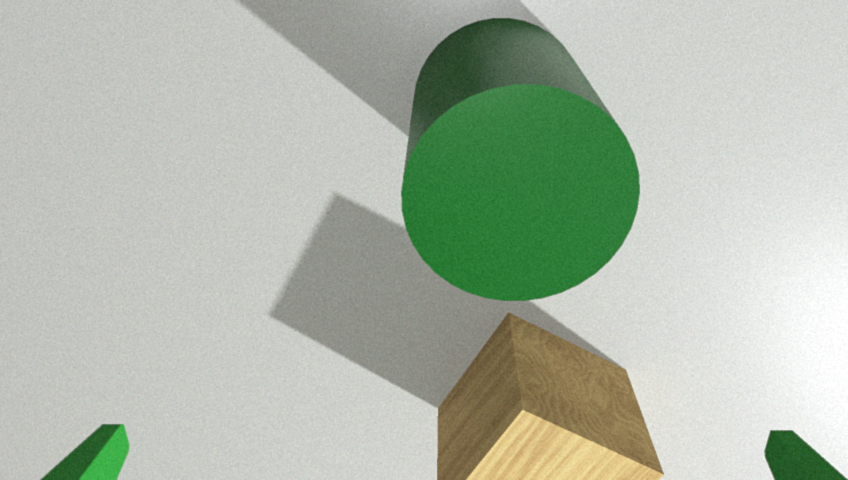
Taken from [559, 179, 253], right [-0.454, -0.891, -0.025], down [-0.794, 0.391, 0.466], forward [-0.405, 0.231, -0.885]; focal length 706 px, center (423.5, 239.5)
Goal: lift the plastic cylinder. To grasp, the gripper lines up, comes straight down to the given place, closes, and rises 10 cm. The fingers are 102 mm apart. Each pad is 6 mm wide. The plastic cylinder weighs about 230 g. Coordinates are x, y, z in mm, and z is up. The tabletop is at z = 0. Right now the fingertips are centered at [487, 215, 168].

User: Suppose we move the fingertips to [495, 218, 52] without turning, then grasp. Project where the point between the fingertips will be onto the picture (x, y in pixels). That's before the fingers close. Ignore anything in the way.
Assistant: [422, 150]

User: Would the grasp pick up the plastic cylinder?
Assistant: No

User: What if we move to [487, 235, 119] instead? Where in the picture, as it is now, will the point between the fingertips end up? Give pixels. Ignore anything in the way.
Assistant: [363, 312]

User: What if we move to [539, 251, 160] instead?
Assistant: [75, 245]

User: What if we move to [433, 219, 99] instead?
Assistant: [515, 396]

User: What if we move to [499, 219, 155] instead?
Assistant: [391, 341]

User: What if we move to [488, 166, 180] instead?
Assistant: [780, 377]

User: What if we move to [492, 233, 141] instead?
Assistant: [349, 351]

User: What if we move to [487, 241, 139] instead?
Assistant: [327, 378]
